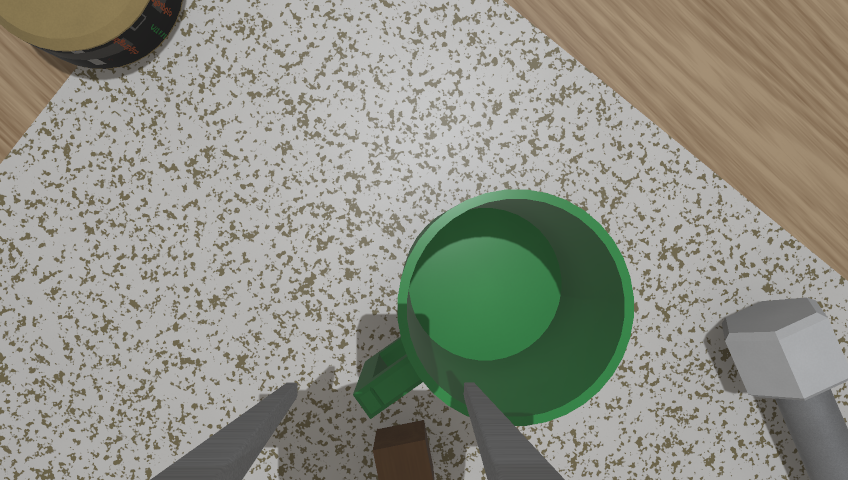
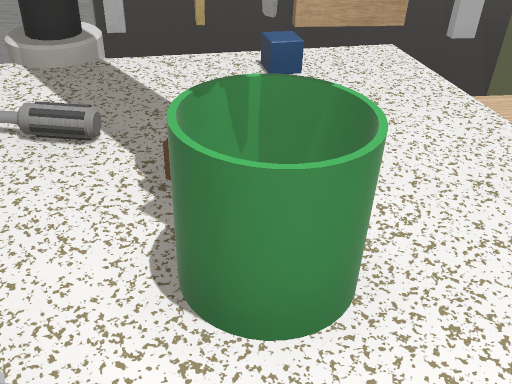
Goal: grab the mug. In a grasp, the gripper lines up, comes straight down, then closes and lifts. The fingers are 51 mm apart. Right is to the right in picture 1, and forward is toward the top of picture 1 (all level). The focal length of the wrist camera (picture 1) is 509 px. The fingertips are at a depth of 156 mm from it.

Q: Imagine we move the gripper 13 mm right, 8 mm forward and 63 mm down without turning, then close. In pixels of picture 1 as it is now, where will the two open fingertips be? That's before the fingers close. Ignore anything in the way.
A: (360, 323) and (478, 323)

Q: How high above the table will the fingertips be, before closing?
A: 51 mm

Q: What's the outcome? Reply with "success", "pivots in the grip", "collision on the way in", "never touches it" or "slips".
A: success
